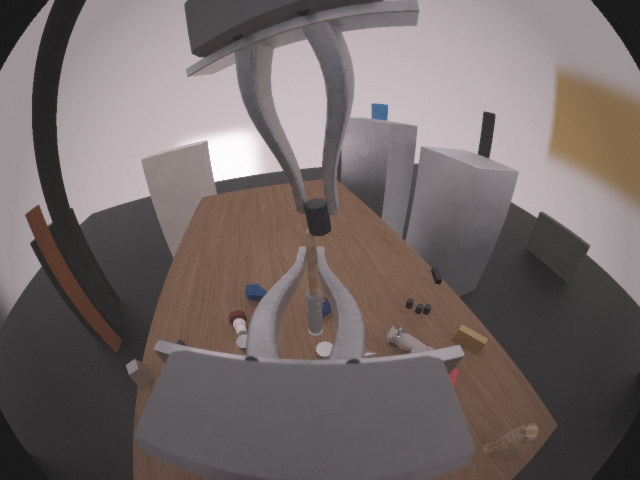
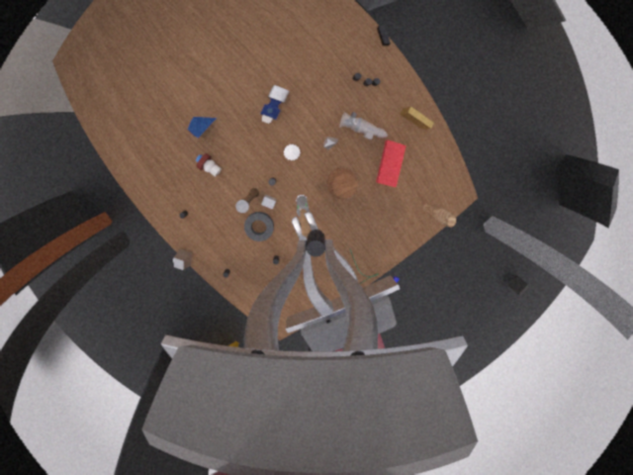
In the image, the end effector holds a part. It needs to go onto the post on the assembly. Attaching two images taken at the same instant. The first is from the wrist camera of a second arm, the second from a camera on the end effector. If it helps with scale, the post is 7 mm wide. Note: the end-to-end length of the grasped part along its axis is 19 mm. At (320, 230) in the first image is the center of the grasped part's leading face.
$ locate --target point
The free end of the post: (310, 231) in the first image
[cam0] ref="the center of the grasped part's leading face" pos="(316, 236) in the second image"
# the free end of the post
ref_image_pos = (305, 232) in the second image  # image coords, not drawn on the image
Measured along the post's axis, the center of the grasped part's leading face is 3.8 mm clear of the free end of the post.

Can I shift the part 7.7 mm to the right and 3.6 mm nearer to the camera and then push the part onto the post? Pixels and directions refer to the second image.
Not yet. That move goes the wrong way. Swing the part's back end 7° to the right and 4° nearer to the camera, pivoting on its leading end. Move the part 7.7 mm to the left and 3.6 mm nearer to the camera. Then slide it straight on.
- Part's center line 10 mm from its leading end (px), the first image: (317, 216)
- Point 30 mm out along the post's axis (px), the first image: (308, 188)
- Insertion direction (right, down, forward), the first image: [0.02, 0.84, 0.55]
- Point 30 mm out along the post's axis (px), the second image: (307, 248)
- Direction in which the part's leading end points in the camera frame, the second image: [0.02, -0.47, 0.88]
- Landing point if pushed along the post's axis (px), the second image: (315, 235)
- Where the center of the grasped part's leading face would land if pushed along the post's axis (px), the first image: (320, 235)
